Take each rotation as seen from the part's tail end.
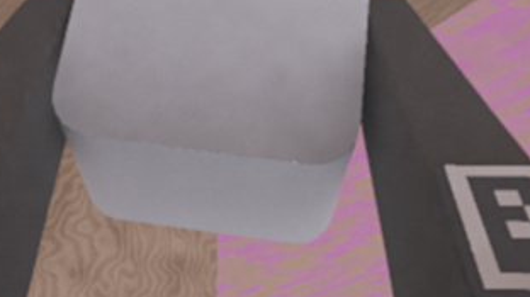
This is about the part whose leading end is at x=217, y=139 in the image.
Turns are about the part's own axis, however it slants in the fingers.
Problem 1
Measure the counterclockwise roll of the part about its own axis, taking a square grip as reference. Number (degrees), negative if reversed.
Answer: -7
